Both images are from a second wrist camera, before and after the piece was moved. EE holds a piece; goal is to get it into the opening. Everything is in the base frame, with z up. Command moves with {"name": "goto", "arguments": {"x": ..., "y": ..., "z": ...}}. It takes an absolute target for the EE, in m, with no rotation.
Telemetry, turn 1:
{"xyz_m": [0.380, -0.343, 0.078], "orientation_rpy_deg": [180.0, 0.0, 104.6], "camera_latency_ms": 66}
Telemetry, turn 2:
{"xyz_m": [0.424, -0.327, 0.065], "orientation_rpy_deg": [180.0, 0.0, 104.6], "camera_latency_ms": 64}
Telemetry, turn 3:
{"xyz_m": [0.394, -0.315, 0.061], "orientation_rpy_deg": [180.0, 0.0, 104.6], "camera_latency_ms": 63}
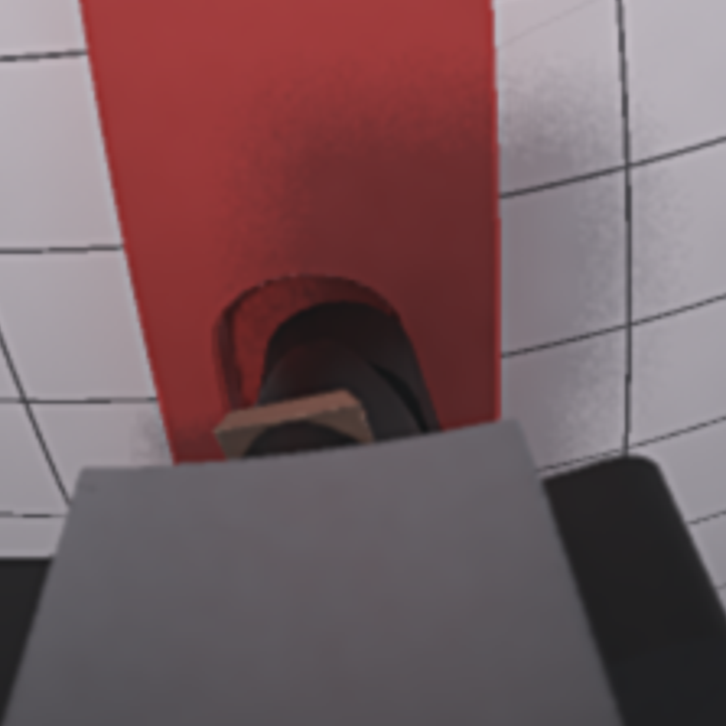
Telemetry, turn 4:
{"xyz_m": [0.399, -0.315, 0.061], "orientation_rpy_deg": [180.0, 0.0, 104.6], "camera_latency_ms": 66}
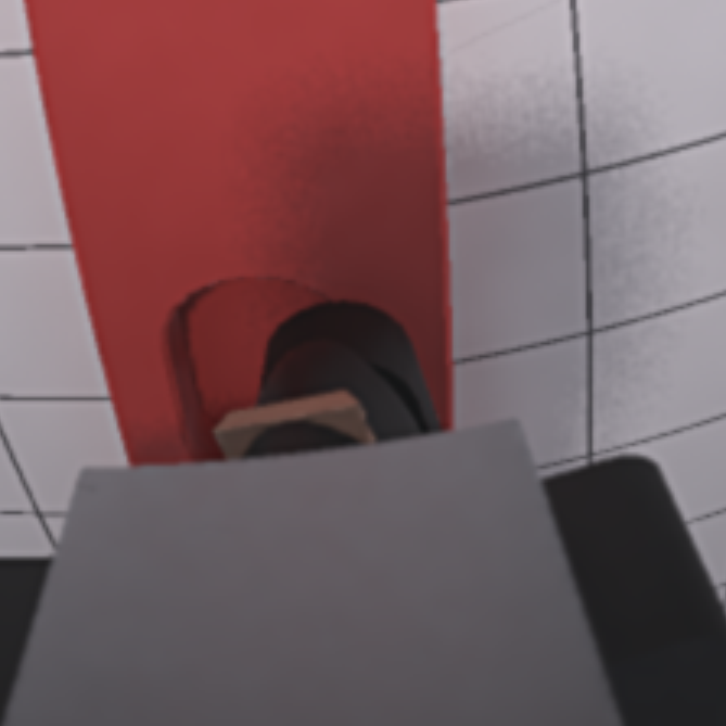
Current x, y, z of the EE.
[0.399, -0.315, 0.061]
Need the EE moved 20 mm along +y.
{"name": "goto", "arguments": {"x": 0.399, "y": -0.295, "z": 0.061}}
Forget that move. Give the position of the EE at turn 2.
[0.424, -0.327, 0.065]
